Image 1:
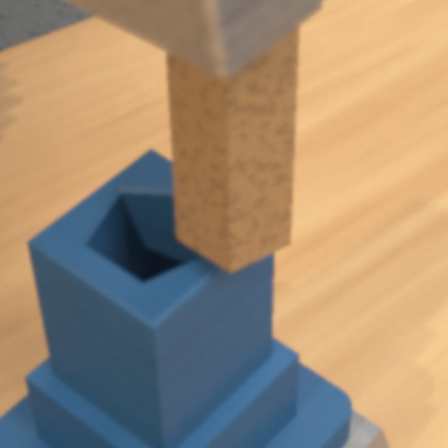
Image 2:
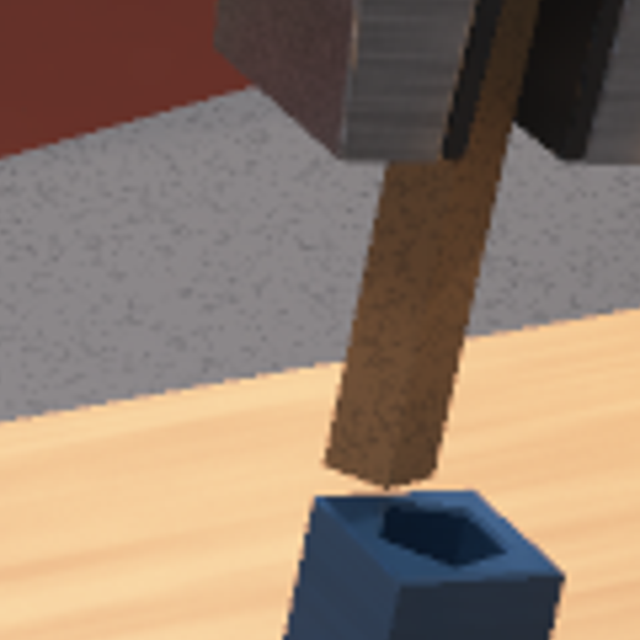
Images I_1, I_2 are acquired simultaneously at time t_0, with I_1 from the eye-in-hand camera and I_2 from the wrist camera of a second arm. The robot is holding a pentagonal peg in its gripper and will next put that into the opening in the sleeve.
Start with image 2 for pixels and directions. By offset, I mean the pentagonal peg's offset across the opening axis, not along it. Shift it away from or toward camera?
Toward
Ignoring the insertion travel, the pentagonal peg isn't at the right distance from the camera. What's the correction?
Bring it closer to the camera.
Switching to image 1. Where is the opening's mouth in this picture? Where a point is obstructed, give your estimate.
(151, 229)
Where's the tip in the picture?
(235, 228)
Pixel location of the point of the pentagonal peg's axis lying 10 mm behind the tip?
(234, 142)
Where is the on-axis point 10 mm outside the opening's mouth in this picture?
(144, 146)
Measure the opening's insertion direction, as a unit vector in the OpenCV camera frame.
[0.00, 0.70, 0.72]
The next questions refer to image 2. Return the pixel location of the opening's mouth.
(439, 531)
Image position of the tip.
(375, 463)
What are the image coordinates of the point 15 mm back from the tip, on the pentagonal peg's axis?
(409, 302)
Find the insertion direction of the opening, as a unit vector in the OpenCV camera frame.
[-0.18, 0.93, 0.31]
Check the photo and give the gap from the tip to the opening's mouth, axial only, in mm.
2.8 mm
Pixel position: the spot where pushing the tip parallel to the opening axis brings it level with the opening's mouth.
(368, 493)
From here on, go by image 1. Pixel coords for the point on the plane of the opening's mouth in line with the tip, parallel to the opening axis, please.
(235, 250)
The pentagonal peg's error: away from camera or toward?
Toward the camera.
